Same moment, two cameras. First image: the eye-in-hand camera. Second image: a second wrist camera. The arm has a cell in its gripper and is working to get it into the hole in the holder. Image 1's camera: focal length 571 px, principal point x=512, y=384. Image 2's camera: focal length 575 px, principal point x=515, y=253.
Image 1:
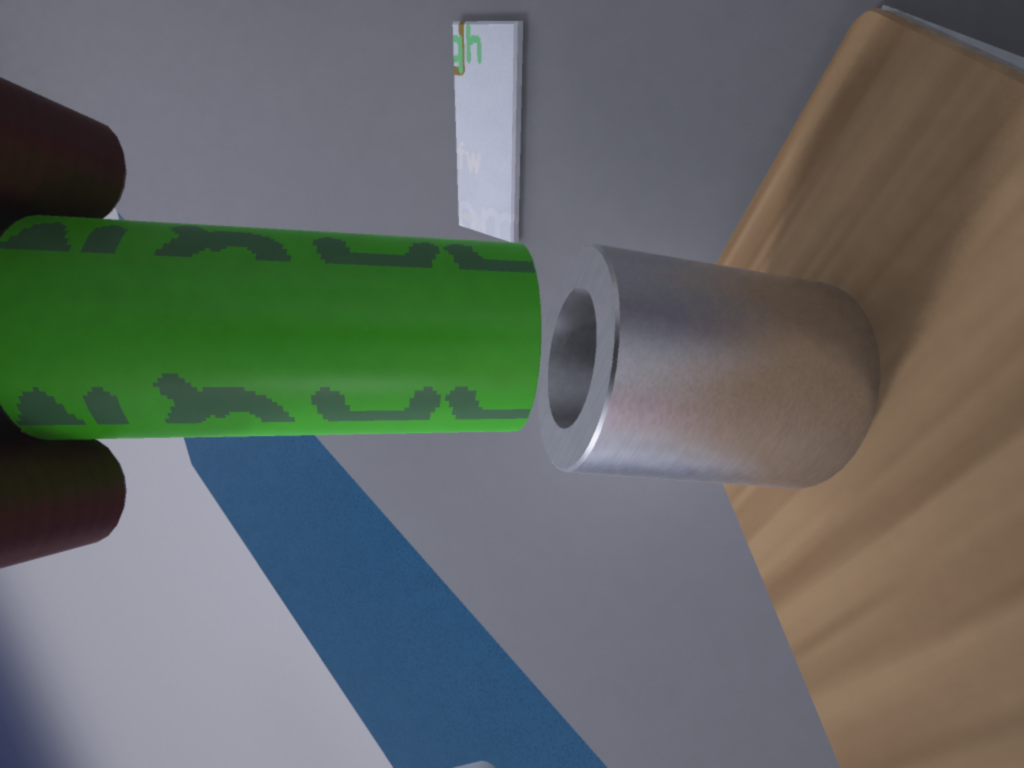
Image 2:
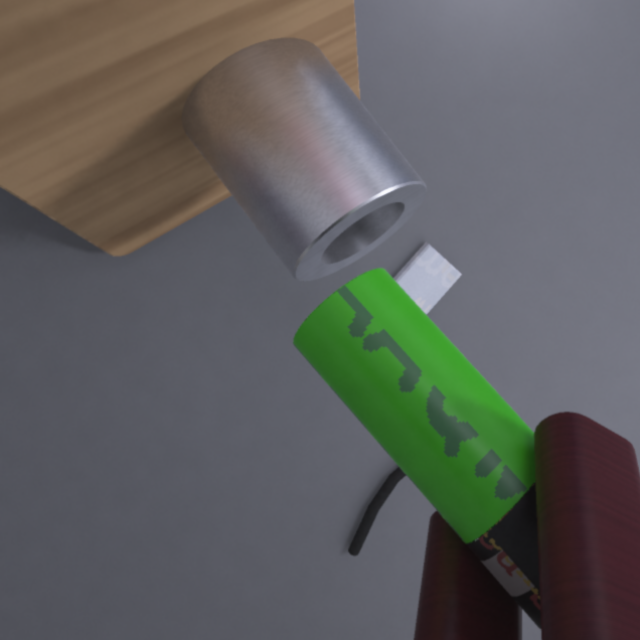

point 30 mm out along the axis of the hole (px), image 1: x=333, y=329
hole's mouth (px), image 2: x=364, y=233
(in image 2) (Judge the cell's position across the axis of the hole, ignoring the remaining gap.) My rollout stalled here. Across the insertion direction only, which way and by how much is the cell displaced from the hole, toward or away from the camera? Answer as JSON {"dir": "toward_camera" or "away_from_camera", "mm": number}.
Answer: {"dir": "toward_camera", "mm": 13.2}
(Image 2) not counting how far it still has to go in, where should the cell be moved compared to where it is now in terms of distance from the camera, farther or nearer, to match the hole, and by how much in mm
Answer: farther, 13.2 mm
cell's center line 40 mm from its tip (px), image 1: x=50, y=329
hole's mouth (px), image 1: x=569, y=357
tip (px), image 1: x=518, y=338
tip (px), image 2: x=340, y=305
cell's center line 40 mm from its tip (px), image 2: x=510, y=496
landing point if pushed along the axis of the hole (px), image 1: x=622, y=351
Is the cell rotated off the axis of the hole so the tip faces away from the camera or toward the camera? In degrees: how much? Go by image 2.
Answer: away, 3.7°
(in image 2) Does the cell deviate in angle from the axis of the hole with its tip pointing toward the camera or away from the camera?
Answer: away
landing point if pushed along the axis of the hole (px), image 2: x=299, y=251
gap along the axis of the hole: 11.1 mm
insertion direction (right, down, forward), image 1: [0.97, 0.10, 0.23]
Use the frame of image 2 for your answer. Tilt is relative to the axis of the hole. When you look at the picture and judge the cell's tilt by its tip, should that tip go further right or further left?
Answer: The tip should go further right.
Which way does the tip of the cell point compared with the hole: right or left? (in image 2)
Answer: Left
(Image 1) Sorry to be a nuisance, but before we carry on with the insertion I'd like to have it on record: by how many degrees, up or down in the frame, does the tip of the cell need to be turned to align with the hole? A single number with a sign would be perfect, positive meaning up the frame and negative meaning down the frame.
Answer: -5.9°
